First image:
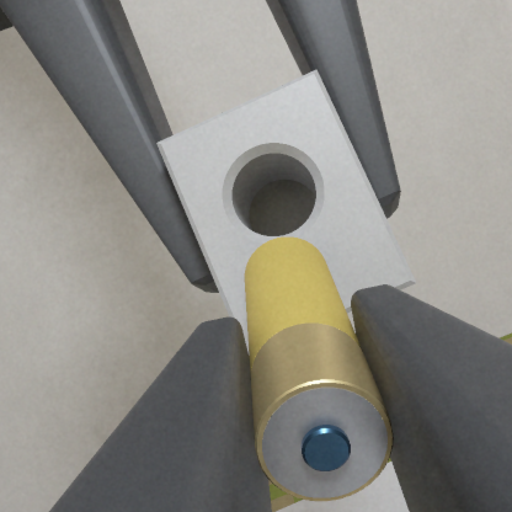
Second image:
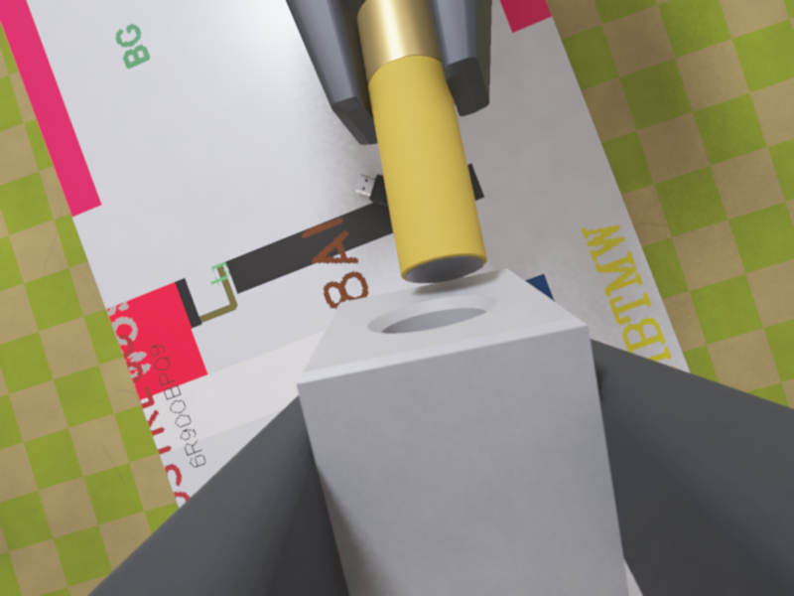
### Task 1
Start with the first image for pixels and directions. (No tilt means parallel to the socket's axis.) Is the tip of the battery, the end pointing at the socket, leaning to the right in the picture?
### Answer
No
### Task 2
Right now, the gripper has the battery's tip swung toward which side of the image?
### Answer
Left
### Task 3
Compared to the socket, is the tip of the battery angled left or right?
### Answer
Left.
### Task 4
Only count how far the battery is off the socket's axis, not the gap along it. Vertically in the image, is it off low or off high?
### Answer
Low
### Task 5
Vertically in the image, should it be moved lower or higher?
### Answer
Higher
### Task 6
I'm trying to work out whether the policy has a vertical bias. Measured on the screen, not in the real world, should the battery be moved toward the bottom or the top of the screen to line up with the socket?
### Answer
Top
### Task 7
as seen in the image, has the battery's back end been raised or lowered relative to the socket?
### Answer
it's been lowered.
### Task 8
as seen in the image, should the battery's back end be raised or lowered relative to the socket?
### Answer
it should be raised.
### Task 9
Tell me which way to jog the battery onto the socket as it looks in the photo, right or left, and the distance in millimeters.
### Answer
Left, 3 millimeters
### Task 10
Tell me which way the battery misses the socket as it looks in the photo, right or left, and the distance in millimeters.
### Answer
Right, 3 millimeters
